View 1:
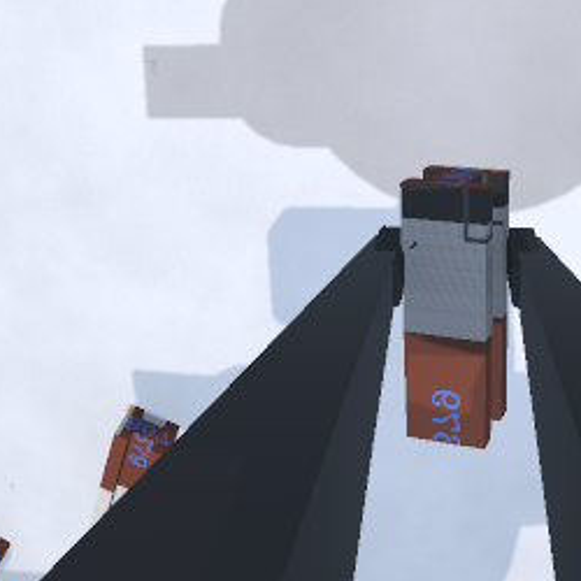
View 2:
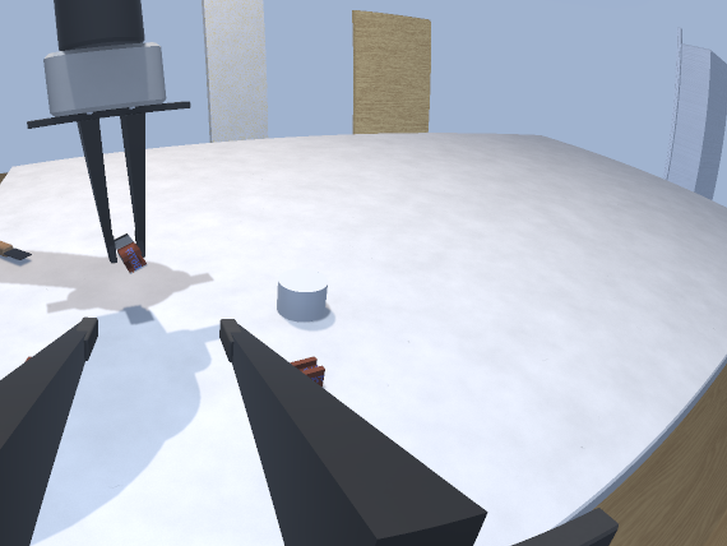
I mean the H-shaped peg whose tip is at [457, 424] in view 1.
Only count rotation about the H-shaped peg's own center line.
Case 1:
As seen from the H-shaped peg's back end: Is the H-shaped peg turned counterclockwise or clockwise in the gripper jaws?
Clockwise
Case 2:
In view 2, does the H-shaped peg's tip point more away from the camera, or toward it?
Toward
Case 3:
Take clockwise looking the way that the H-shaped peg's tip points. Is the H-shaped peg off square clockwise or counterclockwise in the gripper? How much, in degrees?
Clockwise, 18 deg
